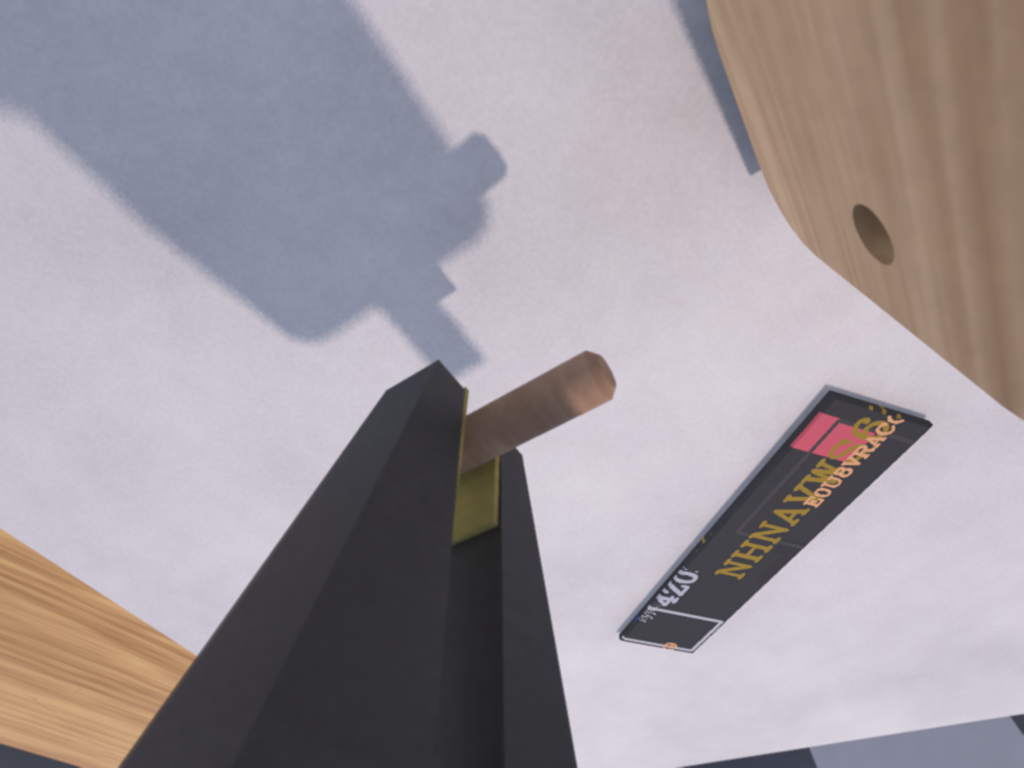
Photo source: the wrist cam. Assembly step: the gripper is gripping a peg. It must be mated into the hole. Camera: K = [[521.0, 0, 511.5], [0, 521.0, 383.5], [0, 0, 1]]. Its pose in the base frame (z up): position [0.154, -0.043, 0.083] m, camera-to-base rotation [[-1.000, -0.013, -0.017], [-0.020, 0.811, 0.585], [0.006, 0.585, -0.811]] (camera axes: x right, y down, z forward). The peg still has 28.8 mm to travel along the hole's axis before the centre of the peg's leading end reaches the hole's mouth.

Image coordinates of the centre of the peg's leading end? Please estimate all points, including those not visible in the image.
[607, 370]
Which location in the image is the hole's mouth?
[872, 234]
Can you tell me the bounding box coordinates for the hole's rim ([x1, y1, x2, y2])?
[852, 203, 894, 265]
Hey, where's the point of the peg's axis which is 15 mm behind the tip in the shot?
[501, 425]
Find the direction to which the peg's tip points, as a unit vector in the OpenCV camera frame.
[0.81, -0.45, -0.37]
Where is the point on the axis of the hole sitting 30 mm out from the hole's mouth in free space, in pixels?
[597, 375]
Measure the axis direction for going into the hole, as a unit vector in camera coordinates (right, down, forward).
[0.84, -0.45, -0.32]
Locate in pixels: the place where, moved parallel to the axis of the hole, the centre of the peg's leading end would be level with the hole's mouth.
[872, 234]
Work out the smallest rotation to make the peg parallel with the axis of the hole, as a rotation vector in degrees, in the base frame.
[1, -2, -2]
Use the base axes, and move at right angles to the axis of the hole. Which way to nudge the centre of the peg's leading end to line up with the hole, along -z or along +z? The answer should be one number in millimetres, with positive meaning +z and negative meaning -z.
0.0
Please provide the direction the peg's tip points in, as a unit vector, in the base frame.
[-0.80, -0.60, 0.04]
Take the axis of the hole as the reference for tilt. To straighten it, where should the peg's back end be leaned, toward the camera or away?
It should be leaned toward the camera.
